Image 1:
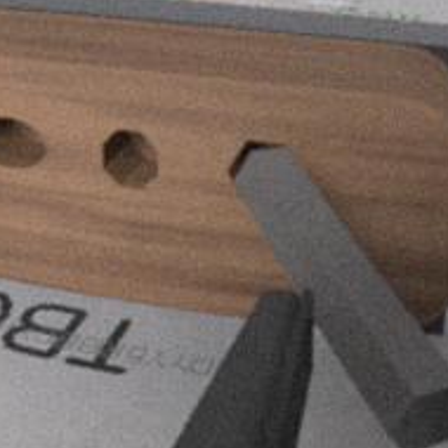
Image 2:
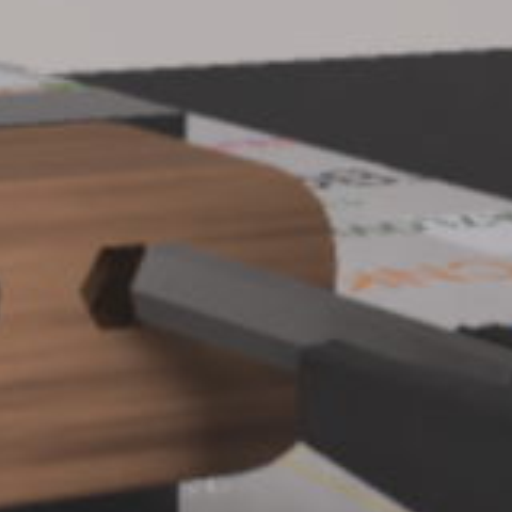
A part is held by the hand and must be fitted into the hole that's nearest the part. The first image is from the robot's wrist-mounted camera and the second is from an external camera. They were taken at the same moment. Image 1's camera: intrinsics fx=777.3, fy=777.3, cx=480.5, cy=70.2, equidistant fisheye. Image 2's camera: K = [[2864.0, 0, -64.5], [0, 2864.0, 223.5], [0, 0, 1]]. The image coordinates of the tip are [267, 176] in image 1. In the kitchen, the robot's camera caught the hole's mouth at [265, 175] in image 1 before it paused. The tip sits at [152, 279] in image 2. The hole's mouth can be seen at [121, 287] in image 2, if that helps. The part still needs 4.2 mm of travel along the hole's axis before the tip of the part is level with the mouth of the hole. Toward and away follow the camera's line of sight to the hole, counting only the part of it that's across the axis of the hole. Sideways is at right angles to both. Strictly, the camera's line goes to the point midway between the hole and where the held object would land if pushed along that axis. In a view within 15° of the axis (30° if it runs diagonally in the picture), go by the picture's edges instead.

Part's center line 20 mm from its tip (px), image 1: [337, 283]
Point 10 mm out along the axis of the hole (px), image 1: [248, 207]
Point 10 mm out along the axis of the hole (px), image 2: [174, 307]
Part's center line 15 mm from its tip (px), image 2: [289, 324]
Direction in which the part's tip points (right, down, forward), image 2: [-0.82, -0.27, 0.50]
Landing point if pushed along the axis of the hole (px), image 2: [131, 271]
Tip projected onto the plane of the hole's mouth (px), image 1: [274, 164]
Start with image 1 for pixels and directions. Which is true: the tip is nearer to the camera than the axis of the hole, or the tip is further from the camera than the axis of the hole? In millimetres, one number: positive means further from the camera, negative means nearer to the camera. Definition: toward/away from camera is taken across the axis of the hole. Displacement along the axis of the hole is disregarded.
-2
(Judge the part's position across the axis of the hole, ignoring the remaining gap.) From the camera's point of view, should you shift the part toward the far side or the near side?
The far side
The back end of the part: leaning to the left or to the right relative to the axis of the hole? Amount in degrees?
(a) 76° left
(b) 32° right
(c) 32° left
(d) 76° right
b
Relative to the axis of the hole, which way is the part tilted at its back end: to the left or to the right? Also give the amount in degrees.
32° right
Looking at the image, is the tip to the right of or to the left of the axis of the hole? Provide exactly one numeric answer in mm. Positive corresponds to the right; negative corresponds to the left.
0
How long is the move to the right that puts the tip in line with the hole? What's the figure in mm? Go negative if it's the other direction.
0
